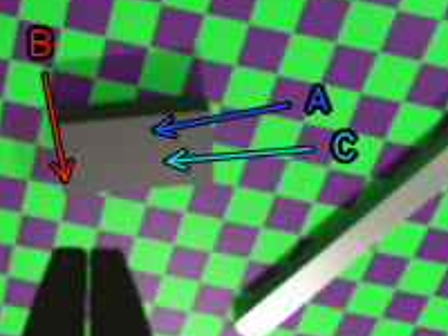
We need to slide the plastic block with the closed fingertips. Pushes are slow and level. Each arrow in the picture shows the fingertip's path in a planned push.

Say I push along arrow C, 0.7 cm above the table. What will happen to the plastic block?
It slides, and turns clockwise by about 15° (seen from above).
